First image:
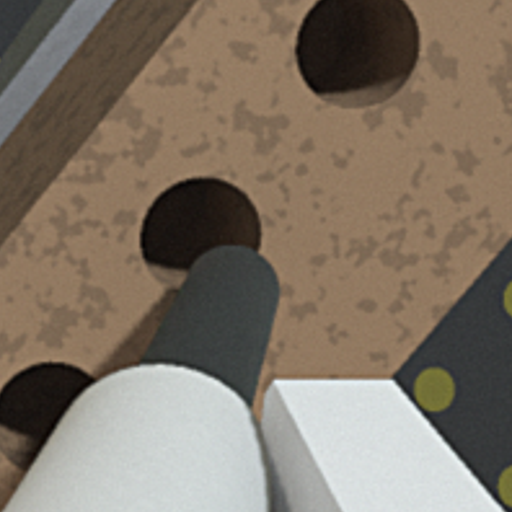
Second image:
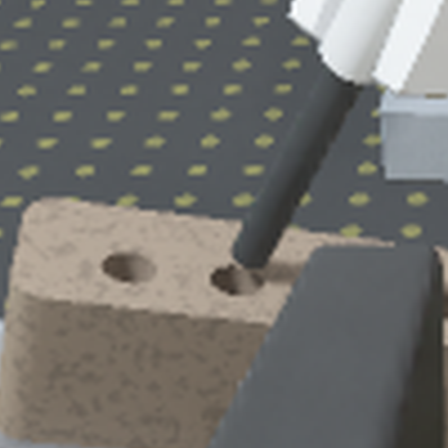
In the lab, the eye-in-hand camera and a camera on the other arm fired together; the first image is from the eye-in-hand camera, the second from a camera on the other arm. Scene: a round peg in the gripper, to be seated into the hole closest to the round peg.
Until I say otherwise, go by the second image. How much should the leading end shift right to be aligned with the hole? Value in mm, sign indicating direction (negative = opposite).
-1

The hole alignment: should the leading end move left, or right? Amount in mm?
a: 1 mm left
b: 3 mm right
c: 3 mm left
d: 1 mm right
a

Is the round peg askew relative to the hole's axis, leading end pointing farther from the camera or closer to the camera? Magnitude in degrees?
13.0° farther

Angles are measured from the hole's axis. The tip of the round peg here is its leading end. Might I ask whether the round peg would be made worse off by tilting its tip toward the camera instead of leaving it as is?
No

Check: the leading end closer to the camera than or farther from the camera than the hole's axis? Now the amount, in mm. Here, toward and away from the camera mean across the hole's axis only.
4 mm farther
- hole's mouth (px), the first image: [200, 237]
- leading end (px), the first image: [232, 291]
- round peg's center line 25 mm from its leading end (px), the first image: [202, 367]
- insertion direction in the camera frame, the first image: [0.00, -0.22, 0.98]
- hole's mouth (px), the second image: [236, 280]
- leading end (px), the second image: [250, 254]
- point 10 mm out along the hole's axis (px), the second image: [246, 232]
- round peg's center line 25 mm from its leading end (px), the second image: [301, 157]
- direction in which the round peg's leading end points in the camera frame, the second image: [-0.45, 0.67, 0.59]
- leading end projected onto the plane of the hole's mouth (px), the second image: [246, 270]
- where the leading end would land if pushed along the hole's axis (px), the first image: [221, 281]
